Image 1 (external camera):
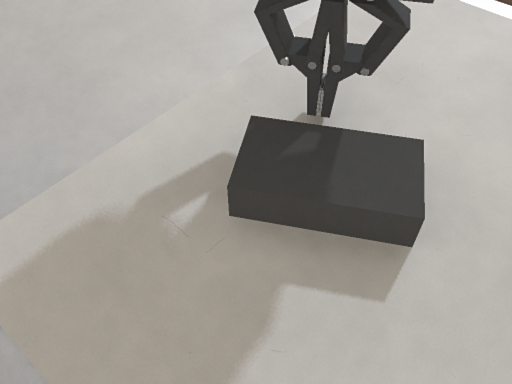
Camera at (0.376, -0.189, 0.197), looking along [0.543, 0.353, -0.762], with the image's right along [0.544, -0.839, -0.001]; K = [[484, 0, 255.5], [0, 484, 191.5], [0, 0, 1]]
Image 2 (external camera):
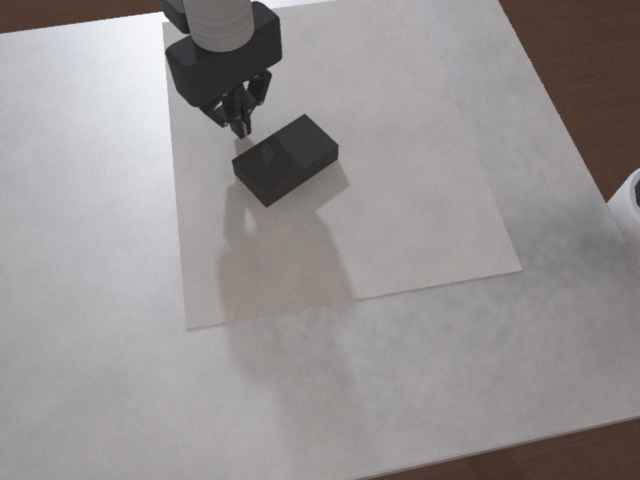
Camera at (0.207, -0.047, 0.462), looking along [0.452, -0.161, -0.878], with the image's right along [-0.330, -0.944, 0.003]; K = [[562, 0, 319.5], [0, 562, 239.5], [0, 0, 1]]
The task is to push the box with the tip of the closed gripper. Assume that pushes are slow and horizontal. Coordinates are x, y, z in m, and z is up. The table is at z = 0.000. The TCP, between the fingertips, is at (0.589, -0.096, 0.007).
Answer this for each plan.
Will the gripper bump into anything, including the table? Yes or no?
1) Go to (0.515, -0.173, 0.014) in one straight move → Yes
